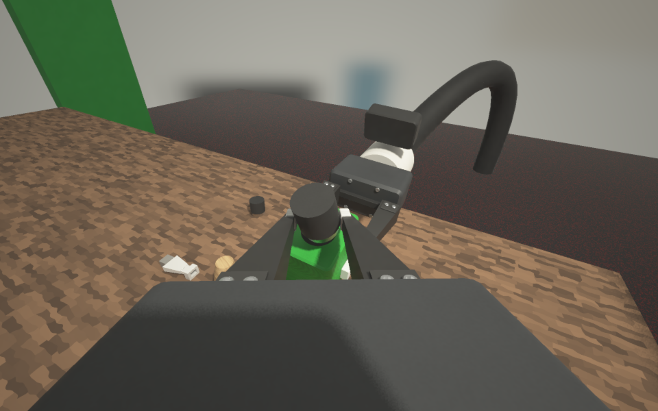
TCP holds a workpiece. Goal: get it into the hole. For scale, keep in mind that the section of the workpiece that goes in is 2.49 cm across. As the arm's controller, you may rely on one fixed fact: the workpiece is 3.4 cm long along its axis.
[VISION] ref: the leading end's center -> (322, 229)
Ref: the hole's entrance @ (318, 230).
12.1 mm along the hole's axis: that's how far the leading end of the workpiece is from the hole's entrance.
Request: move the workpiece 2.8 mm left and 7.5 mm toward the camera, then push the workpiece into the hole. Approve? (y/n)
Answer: No. That move goes the wrong way. Tilt the workpiece's back end 9.4° right, pivoting on its leading end. Move the workpiece 2.8 mm left and 7.5 mm away from the camera. Then slide it straight in.

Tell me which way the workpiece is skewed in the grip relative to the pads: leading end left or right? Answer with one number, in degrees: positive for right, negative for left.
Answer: +11.9
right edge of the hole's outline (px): (336, 229)
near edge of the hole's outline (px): (319, 246)
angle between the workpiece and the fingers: 58.4°
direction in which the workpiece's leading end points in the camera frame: [0.19, 0.64, 0.75]
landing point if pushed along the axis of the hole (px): (322, 238)
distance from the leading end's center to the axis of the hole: 8.0 mm
